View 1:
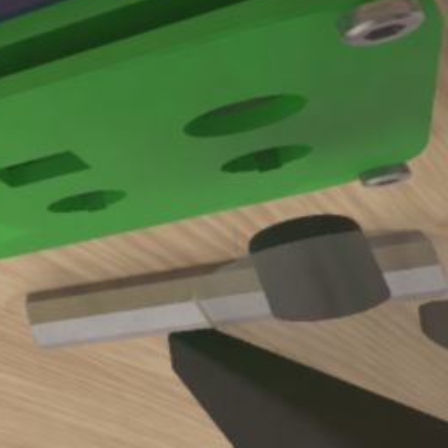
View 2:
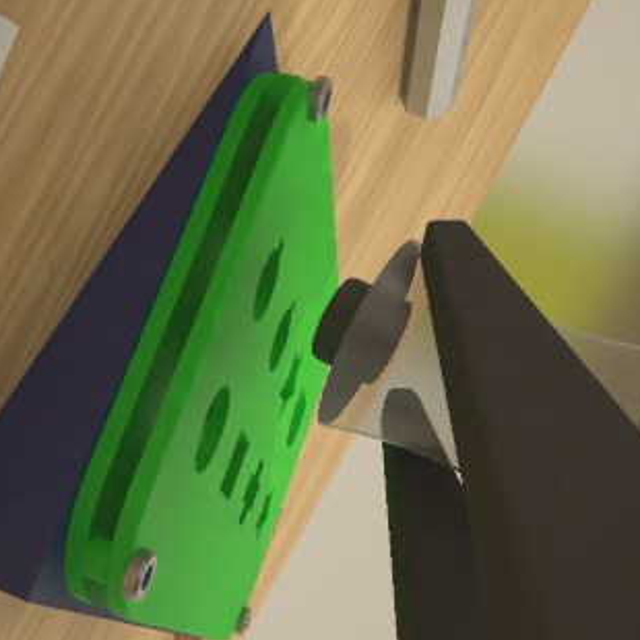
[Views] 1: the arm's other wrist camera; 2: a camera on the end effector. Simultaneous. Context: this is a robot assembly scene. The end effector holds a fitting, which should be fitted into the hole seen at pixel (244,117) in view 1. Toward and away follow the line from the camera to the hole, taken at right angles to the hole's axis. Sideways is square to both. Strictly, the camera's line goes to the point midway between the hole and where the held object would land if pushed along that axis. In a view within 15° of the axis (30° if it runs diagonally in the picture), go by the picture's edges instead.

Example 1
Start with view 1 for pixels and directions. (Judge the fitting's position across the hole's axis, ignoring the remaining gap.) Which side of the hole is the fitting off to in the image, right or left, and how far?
Right, 1.1 mm

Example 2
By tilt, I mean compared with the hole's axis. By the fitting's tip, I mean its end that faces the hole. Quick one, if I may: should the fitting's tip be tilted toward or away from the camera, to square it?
Toward

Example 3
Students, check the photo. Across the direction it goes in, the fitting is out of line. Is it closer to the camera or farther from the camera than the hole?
Farther
